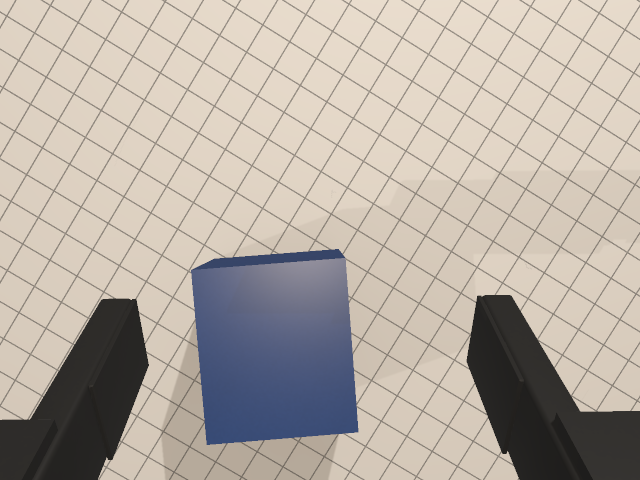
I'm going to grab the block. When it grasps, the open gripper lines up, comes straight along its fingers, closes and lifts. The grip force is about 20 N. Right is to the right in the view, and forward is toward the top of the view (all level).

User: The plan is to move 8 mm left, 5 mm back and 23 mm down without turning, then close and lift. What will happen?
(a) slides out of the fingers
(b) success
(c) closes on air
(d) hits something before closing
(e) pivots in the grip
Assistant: b

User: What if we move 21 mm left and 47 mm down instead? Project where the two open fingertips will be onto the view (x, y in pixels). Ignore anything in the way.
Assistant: (121, 296) and (351, 294)
